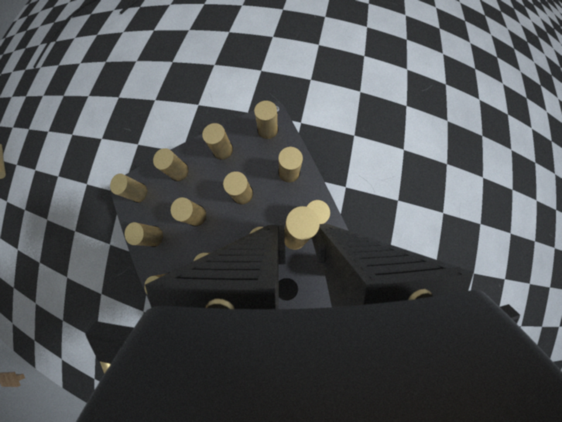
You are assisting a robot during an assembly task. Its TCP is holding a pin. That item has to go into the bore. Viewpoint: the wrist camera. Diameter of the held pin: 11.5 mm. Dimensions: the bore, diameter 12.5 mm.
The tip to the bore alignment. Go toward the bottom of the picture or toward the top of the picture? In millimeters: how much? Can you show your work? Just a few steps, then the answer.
Tip at (294, 237), bore at (286, 289)
Gap along the axis ≈ 14.5 mm
Pushed straight in, it lands at (293, 239)
Its miss has a component of 50.4 px toward the top of the picture
Scale that way ≈ 1.85 px/mm
Offset = 50.4 / 1.85 = 27.2 mm
Answer: 27.2 mm down

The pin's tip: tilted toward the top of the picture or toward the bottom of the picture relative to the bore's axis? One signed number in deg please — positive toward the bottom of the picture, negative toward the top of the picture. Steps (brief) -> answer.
Tip at (294, 237)
30 mm back along its center line: (300, 227)
If it were straight, that would be at (298, 234)
The difference has a component of 6.7 px toward the top of the picture
At about 2.65 px/mm, that's 6.7 / 2.65 = 2.5 mm
Its tail end leans asin(2.5 / 30) = 5° that way, so its tip points toward the bottom of the picture
Answer: +5

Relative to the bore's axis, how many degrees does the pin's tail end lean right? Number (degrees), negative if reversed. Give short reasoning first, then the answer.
Tip at (294, 237)
30 mm back along its center line: (300, 227)
If it were straight, that would be at (298, 234)
The difference has a component of 1.6 px right
At about 2.64 px/mm, that's 1.6 / 2.64 = 0.6 mm
Its tail end leans asin(0.6 / 30) = 1° that way, so its tip points left
Answer: +1
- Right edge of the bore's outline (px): (298, 289)
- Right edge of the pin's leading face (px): (306, 237)
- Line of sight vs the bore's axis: 8 degrees
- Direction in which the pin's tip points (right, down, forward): [-0.01, 0.22, 0.98]
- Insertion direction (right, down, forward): [0.01, 0.14, 0.99]
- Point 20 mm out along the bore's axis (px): (287, 295)
